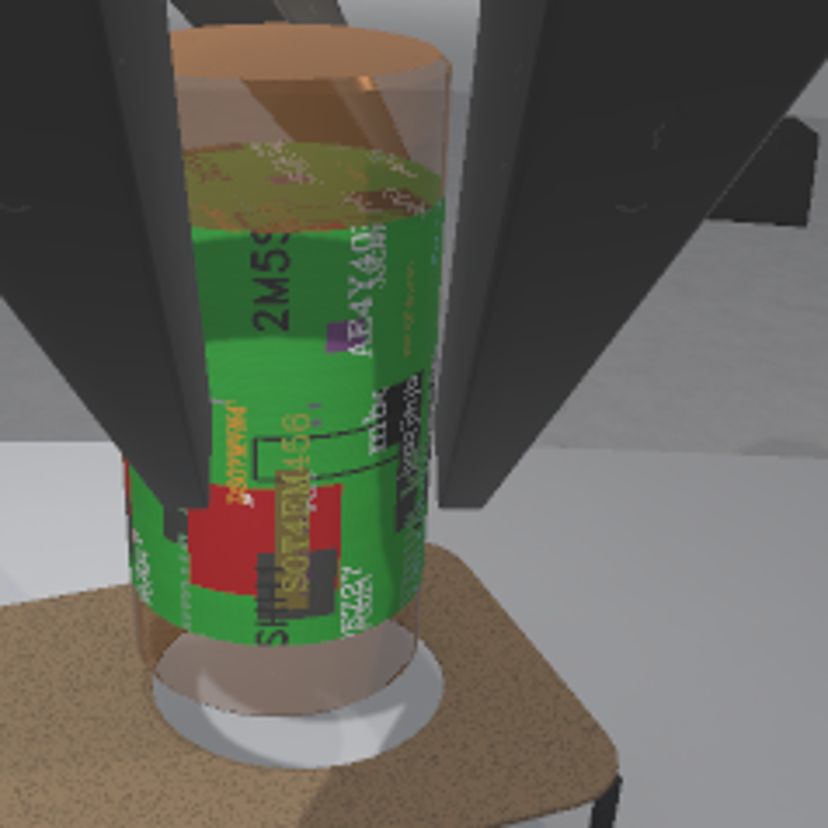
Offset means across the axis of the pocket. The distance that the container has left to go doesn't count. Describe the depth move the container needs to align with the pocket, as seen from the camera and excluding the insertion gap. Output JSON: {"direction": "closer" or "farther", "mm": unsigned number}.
{"direction": "closer", "mm": 8.6}

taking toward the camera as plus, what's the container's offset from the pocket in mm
-8.6 mm

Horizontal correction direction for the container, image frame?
right
